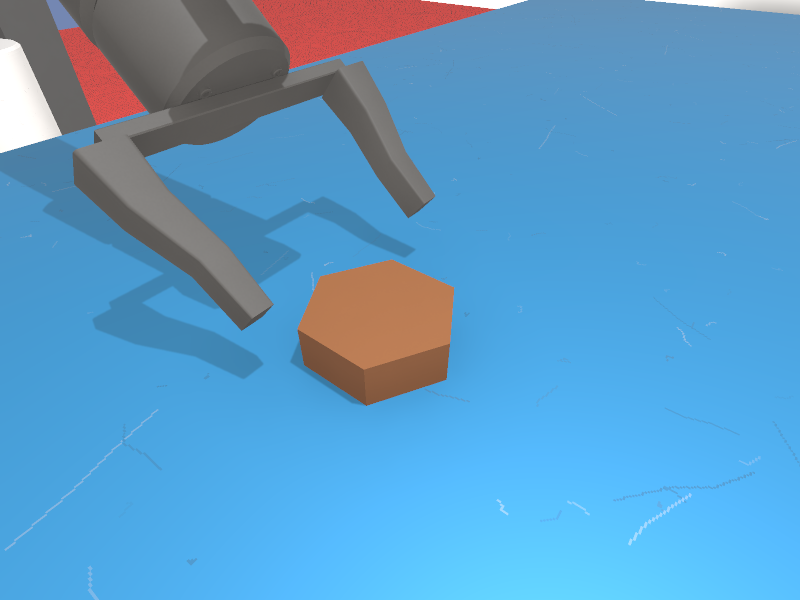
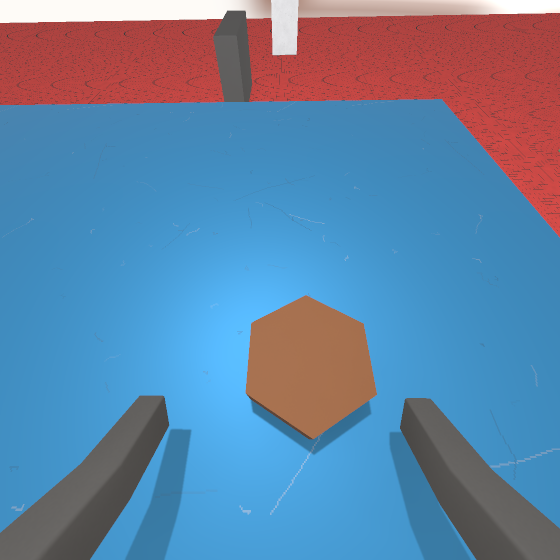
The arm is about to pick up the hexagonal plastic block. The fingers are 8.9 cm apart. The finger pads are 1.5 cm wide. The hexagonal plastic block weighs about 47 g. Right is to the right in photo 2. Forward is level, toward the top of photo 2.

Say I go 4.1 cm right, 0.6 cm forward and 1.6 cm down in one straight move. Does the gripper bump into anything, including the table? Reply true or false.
true
